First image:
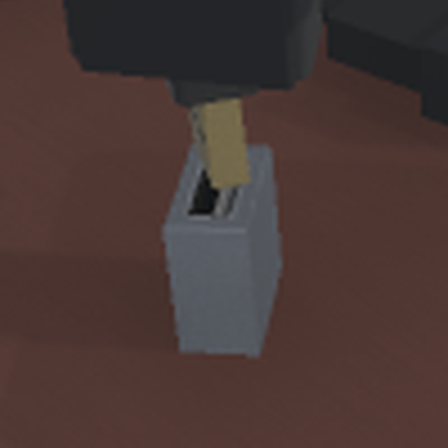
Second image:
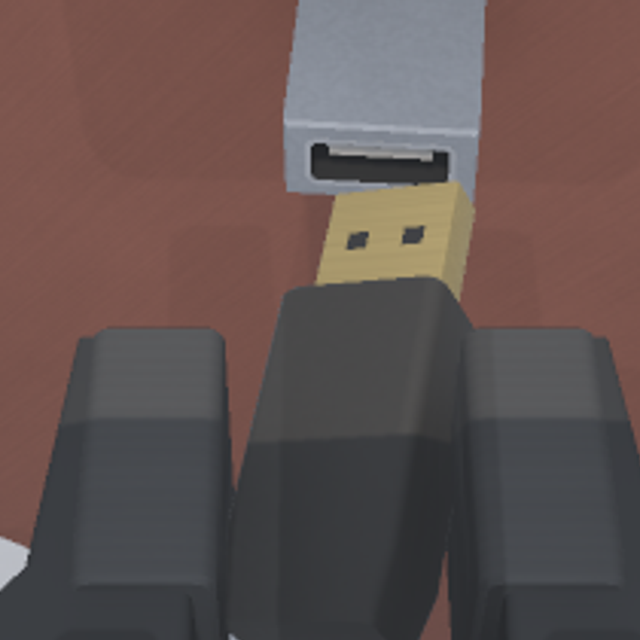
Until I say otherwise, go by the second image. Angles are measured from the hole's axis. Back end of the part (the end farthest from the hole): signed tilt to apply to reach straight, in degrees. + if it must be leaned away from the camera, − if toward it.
-3.4°
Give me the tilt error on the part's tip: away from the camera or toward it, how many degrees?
Toward the camera, 3.4°
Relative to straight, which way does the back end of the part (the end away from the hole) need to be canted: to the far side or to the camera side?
Camera side
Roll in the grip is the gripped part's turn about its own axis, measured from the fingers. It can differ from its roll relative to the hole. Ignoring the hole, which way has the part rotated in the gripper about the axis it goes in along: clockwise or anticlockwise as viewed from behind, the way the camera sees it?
anticlockwise
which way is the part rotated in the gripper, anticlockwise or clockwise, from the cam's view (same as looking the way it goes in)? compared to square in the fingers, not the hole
anticlockwise
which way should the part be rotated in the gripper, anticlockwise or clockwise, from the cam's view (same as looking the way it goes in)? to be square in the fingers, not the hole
clockwise
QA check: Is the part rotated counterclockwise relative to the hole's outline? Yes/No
Yes
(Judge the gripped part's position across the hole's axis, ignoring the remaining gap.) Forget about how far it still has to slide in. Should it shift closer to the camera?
No
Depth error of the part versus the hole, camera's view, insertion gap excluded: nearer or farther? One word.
nearer
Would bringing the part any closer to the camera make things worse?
Yes
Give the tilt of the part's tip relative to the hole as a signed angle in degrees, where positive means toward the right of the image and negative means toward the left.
+5.9°
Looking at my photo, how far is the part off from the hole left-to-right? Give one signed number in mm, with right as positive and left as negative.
+2.6 mm
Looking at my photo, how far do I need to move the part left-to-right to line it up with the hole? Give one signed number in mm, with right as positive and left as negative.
-2.6 mm
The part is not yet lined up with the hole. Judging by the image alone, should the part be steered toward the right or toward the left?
Toward the left
